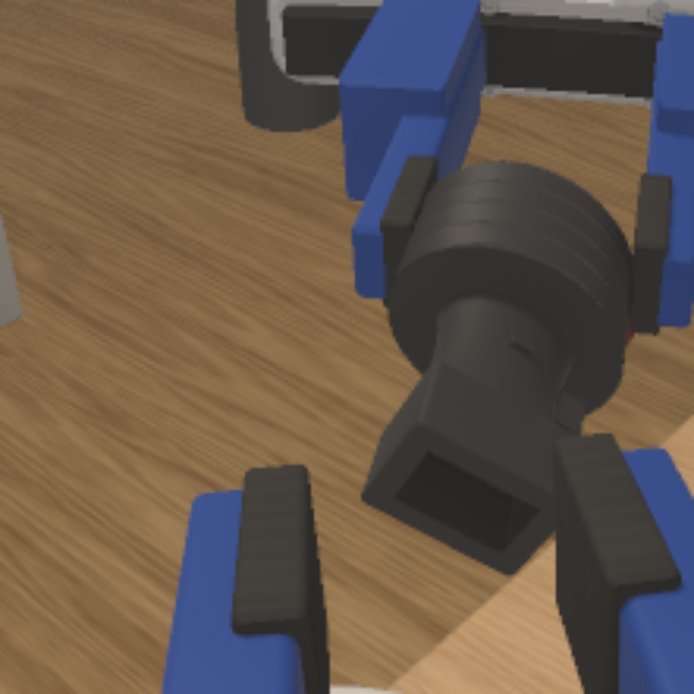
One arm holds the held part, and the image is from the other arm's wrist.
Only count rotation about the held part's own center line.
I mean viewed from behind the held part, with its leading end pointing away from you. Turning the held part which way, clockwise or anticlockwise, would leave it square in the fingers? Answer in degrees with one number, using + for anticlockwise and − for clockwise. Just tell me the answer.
-29
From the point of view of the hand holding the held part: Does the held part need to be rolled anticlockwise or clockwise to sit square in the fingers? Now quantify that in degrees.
29 degrees clockwise
